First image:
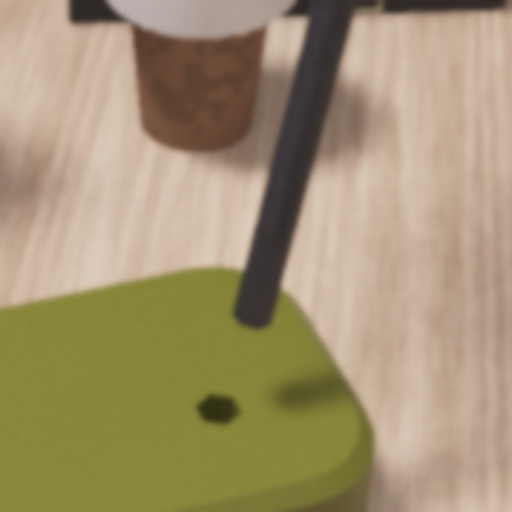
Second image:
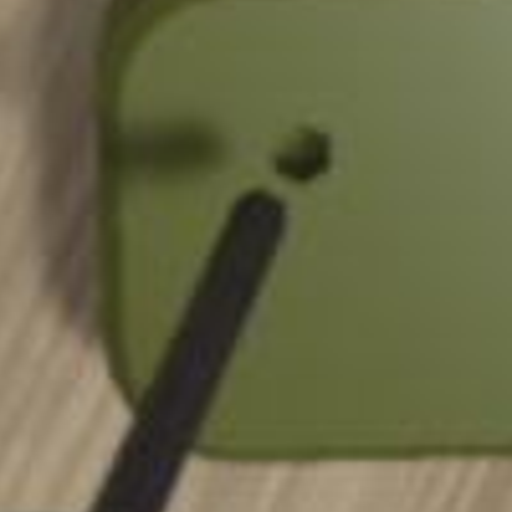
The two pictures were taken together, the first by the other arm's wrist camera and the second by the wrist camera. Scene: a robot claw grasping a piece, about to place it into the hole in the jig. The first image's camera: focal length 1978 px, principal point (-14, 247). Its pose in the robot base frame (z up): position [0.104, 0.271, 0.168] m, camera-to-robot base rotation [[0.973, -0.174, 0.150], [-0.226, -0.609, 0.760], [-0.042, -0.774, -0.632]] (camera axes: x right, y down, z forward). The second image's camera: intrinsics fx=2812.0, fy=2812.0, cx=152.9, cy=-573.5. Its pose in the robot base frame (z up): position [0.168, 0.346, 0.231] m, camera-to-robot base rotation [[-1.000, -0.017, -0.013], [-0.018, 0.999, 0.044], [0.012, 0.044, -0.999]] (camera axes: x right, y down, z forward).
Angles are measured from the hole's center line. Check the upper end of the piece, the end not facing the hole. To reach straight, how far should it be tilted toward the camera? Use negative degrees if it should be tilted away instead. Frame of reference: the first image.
16°
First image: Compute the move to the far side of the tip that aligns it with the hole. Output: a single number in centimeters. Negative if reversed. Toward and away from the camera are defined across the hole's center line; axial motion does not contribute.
-0.21
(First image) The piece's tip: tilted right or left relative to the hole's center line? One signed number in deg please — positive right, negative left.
-10
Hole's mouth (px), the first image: (218, 409)
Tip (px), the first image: (250, 321)
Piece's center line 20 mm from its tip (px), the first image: (299, 135)
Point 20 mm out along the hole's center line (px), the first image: (225, 256)
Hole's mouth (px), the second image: (301, 153)
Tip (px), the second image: (262, 211)
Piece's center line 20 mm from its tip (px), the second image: (192, 367)
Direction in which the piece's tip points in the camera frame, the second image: [0.26, -0.22, 0.94]
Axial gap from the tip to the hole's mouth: 1.01 cm
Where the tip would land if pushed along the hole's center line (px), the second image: (255, 166)
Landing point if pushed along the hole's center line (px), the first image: (246, 396)
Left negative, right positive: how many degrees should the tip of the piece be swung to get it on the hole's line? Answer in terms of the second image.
-17°
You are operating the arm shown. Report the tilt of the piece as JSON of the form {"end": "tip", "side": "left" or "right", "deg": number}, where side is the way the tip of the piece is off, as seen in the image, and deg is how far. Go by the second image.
{"end": "tip", "side": "right", "deg": 17}
